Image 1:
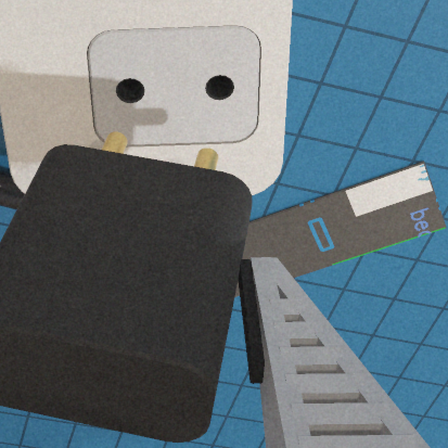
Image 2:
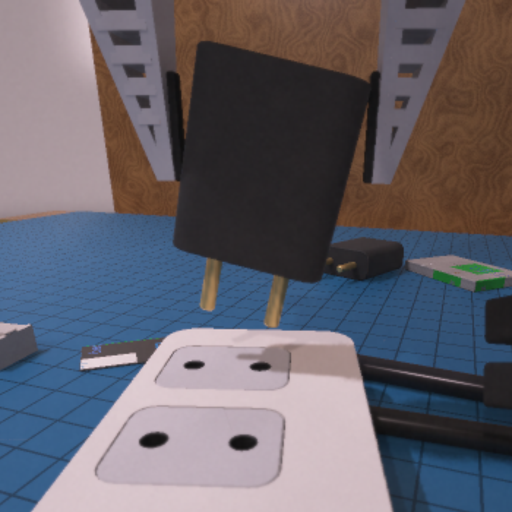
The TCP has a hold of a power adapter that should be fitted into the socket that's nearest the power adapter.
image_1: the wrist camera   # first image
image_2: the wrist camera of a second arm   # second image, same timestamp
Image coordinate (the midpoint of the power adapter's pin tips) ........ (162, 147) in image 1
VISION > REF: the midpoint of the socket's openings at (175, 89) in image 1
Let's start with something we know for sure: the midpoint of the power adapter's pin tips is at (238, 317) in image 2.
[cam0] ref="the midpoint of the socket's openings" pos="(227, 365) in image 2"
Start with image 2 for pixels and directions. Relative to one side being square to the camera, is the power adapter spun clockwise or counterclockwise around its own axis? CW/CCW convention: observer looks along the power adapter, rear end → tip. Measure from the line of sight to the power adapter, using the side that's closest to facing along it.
clockwise
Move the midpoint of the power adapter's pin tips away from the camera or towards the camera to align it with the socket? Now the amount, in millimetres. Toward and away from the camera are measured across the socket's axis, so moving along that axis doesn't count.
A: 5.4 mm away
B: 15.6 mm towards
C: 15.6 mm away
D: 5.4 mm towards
D
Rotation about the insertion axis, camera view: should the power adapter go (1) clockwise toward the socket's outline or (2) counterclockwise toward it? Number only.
2
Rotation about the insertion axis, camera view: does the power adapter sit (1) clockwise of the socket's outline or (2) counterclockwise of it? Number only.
1
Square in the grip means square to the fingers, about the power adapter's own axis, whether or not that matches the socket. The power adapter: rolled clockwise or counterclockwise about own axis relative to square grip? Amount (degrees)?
4.1° clockwise
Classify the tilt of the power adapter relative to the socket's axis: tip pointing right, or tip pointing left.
left
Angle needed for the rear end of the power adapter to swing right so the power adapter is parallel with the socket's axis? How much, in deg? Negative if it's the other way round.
-12.3
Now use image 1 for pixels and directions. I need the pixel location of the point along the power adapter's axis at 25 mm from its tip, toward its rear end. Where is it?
(135, 225)
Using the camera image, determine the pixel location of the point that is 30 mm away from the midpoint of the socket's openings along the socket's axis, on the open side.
(179, 172)
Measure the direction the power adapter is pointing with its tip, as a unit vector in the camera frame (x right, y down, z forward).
[0.20, -0.61, 0.77]
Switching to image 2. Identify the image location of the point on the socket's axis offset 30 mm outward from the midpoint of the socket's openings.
(221, 260)
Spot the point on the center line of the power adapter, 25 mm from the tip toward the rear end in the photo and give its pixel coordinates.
(255, 229)
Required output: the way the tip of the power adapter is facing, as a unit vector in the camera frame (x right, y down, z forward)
[-0.22, 0.89, 0.39]
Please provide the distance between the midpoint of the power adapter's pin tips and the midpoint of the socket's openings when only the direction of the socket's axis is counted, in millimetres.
12.7
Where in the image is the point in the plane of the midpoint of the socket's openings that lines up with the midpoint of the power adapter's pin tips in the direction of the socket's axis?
(240, 357)
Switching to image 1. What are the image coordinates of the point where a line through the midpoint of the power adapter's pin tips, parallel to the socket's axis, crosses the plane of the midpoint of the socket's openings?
(161, 113)
